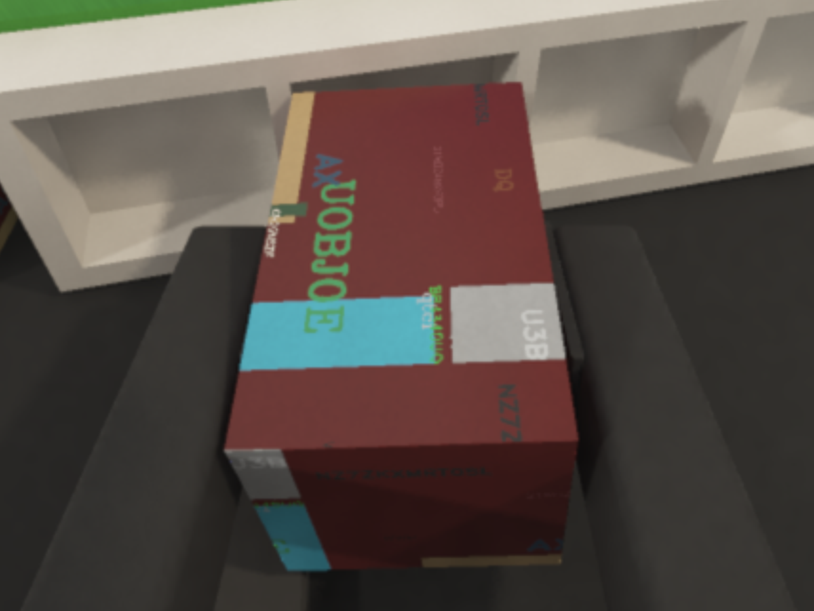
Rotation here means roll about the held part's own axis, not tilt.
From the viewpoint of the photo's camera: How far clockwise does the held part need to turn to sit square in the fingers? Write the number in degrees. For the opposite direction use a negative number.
4
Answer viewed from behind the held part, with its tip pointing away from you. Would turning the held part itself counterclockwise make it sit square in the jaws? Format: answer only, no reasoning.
no
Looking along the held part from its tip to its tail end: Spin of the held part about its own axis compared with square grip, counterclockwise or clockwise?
clockwise
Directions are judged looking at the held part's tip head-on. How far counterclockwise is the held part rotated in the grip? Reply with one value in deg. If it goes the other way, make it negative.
-4
